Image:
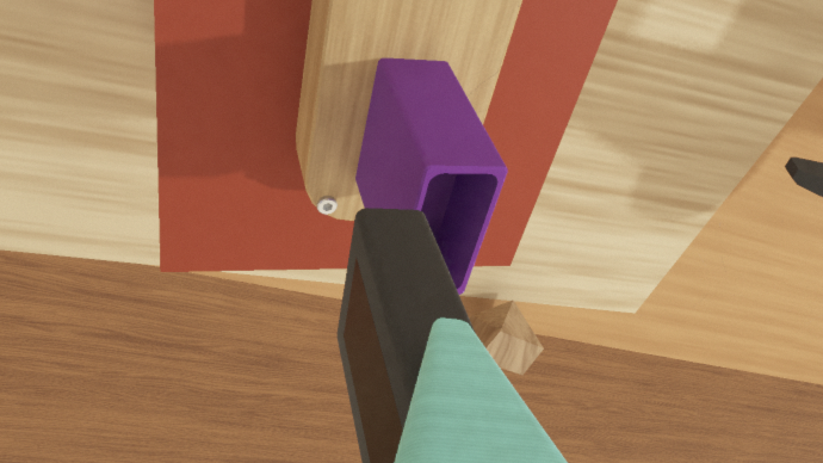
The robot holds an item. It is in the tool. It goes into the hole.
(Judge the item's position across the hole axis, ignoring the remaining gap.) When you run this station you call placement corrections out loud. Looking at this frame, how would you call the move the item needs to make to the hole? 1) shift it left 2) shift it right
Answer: 2
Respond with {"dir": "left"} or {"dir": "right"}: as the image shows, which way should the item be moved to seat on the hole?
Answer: {"dir": "right"}
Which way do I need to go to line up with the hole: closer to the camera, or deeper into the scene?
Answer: Deeper into the scene.
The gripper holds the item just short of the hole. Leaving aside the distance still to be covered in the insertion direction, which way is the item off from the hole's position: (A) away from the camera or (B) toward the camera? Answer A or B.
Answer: B
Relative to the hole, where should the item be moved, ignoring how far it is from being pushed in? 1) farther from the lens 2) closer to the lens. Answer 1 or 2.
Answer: 1
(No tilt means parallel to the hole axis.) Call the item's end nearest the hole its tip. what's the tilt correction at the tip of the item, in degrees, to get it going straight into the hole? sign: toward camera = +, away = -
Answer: +9°
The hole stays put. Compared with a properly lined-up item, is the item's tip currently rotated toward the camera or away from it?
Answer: The tip is rotated 9° away from the camera.
